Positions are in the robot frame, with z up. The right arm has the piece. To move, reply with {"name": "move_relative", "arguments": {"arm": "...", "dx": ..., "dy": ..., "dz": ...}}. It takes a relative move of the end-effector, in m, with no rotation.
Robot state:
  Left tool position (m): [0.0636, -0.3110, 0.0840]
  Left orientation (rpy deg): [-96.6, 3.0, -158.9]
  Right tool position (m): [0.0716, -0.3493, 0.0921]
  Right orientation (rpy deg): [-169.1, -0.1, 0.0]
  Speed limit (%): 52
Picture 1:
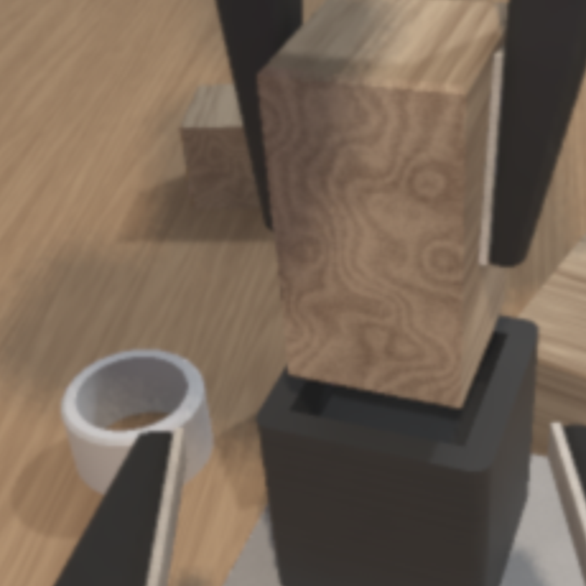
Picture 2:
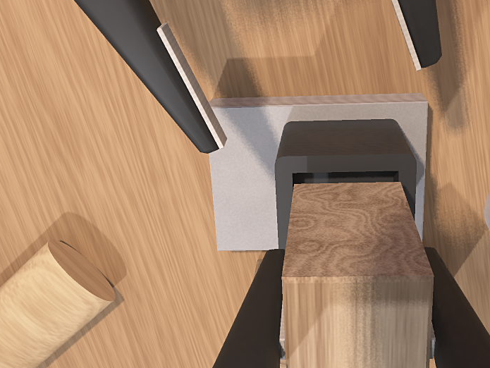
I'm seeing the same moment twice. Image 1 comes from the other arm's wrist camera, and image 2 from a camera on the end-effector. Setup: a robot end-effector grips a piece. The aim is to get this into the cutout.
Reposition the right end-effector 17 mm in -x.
{"name": "move_relative", "arguments": {"arm": "right", "dx": -0.0170, "dy": 0.0000, "dz": 0.0000}}
